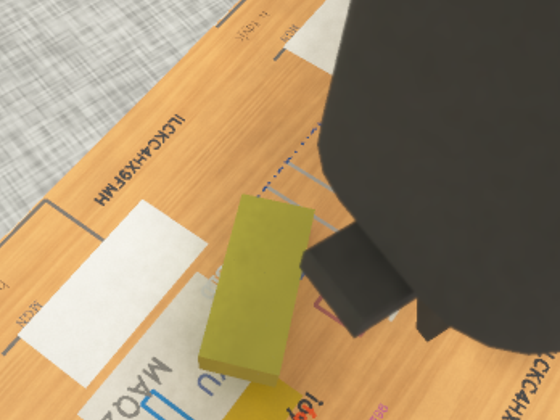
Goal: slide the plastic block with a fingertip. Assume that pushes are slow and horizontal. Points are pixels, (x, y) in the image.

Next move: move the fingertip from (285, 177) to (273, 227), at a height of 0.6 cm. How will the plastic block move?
It slides along with almost no turn.
